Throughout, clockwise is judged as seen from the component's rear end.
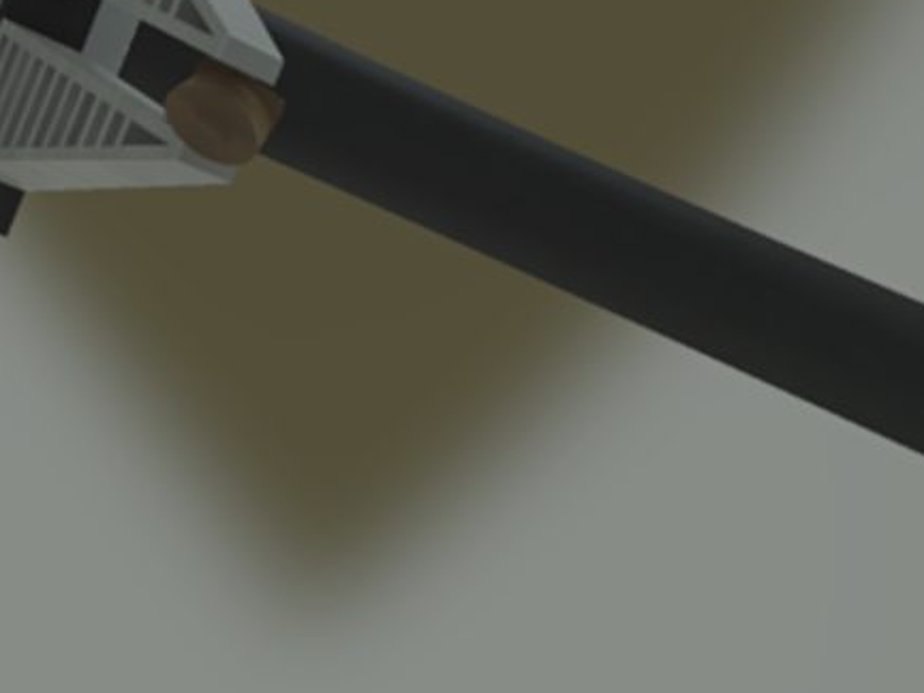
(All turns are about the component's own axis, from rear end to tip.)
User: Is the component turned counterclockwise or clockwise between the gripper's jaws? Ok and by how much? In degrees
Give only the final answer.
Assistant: Counterclockwise, 10°
